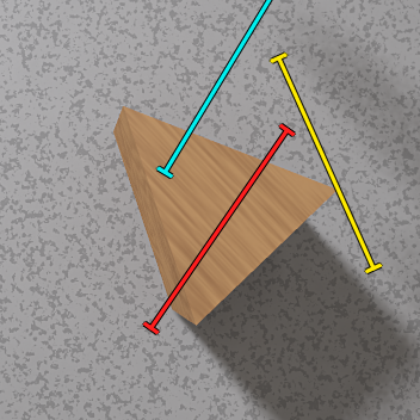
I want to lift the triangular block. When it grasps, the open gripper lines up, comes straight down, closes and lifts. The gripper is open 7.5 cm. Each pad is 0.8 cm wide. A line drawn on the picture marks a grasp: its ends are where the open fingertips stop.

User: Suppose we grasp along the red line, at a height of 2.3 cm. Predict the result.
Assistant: It's held firmly, and lifts cleanly.
